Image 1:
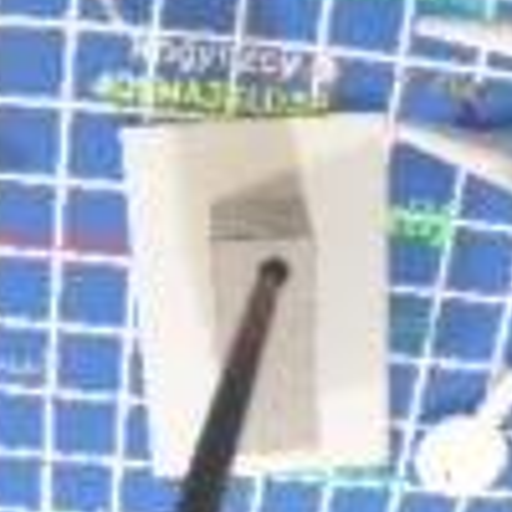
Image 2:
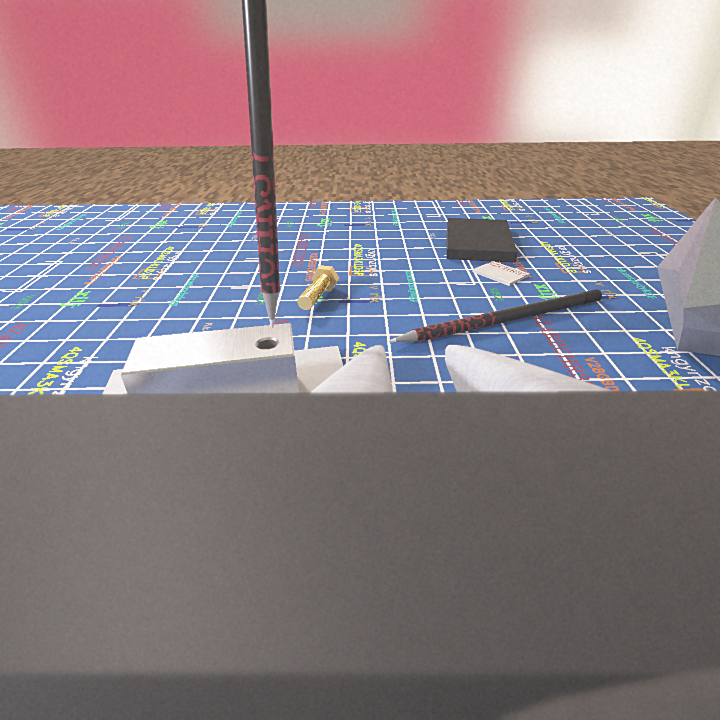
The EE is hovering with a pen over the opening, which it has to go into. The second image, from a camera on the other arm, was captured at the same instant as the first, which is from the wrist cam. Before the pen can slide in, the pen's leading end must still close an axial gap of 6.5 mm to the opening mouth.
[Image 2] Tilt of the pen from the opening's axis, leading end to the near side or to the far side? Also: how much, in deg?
near side, 8°
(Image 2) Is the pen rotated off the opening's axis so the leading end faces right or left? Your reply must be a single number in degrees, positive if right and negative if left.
-4
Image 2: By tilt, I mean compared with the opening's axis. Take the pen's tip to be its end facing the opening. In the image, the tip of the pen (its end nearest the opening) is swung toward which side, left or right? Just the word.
left
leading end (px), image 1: [271, 272]
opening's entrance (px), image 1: [274, 273]
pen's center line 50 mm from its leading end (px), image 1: [249, 343]
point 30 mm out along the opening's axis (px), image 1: [281, 319]
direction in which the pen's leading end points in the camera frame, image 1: [0.15, -0.42, 0.90]
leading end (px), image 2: [272, 327]
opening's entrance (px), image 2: [267, 343]
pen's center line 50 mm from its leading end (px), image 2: [265, 201]
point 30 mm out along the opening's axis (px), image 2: [257, 277]
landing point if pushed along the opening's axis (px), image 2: [274, 341]
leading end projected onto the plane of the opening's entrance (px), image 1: [269, 263]
